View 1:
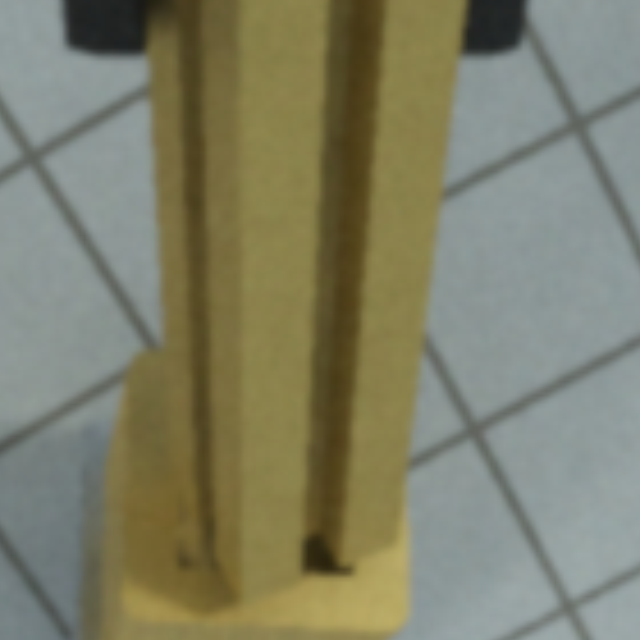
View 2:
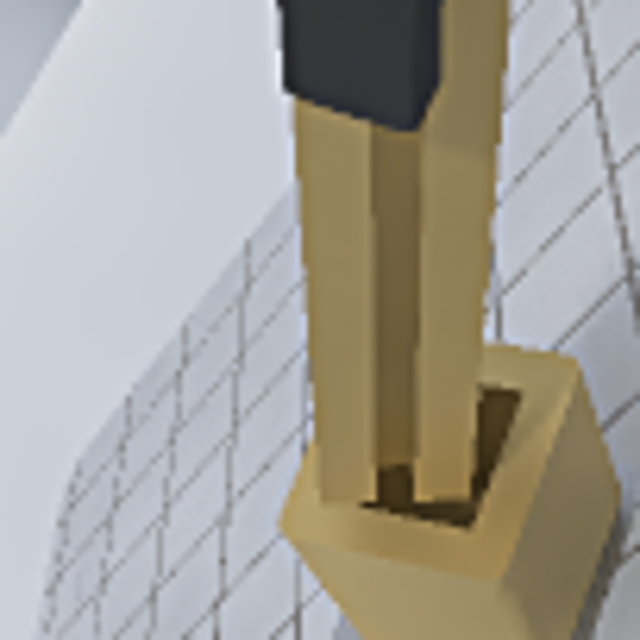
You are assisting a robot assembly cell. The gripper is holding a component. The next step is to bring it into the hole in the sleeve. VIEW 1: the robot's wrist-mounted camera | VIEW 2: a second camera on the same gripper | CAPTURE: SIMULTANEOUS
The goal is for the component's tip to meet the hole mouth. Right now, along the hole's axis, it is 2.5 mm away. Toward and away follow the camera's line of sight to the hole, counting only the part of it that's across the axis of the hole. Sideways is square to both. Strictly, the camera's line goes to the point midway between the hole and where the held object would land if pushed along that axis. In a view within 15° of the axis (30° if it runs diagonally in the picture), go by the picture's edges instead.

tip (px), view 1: [283, 510]
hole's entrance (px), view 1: [267, 487]
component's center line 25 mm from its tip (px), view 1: [288, 337]
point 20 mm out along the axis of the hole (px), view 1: [306, 410]
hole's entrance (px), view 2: [426, 446]
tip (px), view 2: [390, 437]
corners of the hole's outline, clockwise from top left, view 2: [384, 366], [524, 391], [471, 530], [330, 500]
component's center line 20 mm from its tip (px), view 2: [391, 311]
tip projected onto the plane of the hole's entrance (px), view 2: [397, 450]
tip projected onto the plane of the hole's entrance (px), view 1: [278, 519]
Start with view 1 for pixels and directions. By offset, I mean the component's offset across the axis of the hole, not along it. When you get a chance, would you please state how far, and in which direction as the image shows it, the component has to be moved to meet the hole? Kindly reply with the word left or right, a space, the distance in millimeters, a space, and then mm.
left 2 mm
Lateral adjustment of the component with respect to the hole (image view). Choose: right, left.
Left
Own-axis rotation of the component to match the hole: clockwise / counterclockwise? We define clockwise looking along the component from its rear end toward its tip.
clockwise
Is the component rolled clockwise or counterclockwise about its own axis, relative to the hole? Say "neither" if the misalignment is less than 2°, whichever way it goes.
counterclockwise
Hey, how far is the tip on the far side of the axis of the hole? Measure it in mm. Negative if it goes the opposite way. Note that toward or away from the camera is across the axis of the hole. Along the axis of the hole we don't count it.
-2
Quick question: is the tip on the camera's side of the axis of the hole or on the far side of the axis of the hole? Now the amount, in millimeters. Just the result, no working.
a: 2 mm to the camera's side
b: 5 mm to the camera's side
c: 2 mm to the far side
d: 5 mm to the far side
a
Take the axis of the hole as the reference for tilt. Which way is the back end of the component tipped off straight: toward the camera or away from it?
The back end is tipped away from the camera.
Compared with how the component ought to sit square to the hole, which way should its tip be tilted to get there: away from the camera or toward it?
Away from the camera
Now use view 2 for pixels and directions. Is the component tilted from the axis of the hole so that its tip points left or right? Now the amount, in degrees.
16° left
